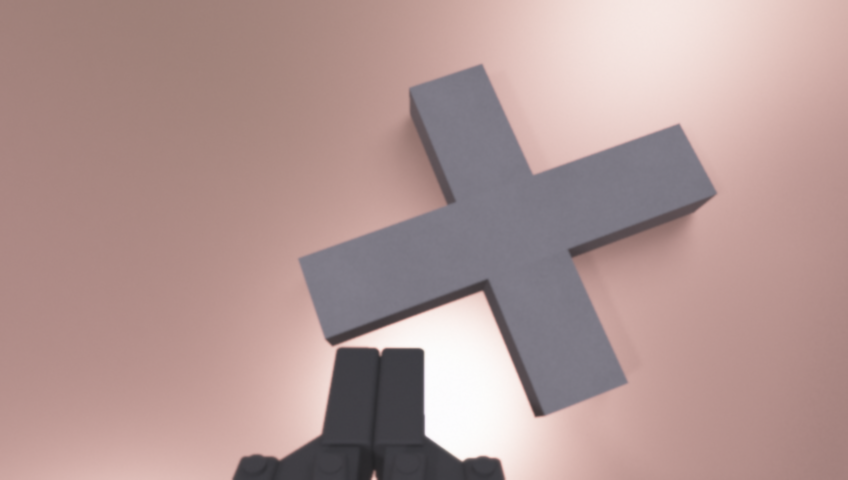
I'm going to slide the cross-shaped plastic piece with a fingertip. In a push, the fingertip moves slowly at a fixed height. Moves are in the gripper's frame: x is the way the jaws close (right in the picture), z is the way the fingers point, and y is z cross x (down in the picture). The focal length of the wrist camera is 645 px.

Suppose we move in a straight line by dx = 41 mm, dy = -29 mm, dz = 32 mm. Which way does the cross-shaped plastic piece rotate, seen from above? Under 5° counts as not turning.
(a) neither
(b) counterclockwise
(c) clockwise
a

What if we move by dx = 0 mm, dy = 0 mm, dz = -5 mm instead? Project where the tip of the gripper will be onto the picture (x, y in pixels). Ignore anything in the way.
[380, 379]
